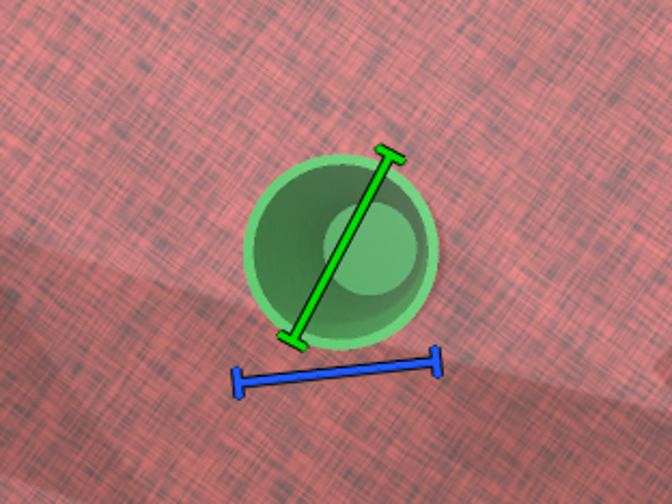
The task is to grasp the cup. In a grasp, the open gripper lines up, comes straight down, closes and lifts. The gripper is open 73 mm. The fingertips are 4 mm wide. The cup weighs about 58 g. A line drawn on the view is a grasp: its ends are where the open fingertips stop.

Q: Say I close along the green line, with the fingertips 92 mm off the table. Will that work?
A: Yes.
